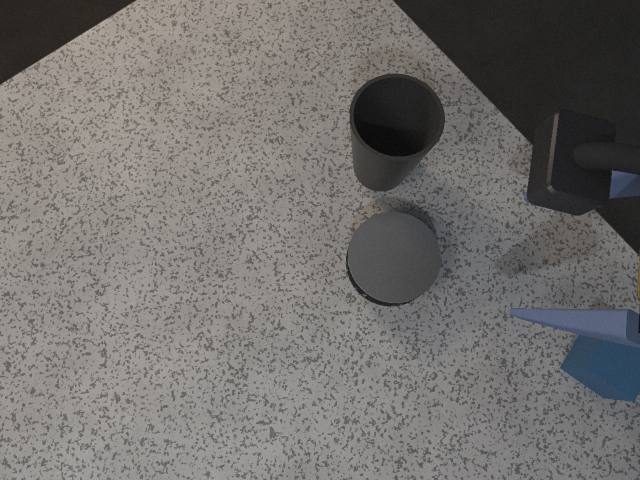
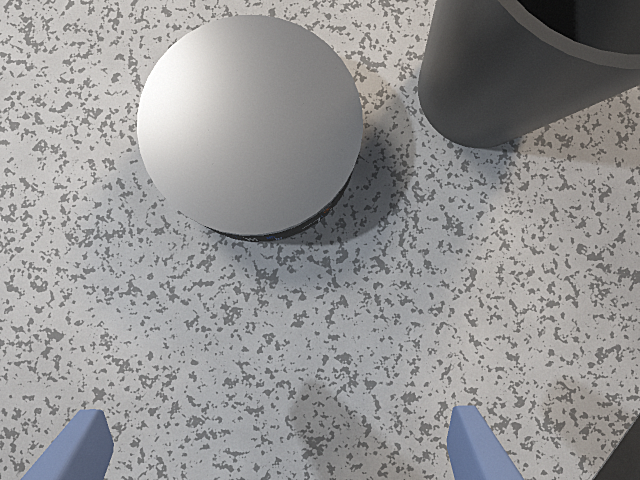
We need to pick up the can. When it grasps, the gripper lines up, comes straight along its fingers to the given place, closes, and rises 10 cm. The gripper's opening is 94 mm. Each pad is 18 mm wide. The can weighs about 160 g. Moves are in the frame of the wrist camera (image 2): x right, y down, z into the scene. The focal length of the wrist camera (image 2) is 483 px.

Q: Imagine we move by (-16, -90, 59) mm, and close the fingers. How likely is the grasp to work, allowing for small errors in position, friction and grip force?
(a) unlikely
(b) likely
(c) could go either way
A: b

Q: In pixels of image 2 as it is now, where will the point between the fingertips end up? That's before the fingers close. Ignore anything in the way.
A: (252, 143)

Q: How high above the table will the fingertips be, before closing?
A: 24 mm

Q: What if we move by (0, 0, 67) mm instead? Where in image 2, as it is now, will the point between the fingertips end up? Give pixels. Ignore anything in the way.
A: (293, 364)

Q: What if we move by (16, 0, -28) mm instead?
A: (341, 475)

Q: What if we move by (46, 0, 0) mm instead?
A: (446, 426)

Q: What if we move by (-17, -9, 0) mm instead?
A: (219, 392)

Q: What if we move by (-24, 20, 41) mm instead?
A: (222, 437)
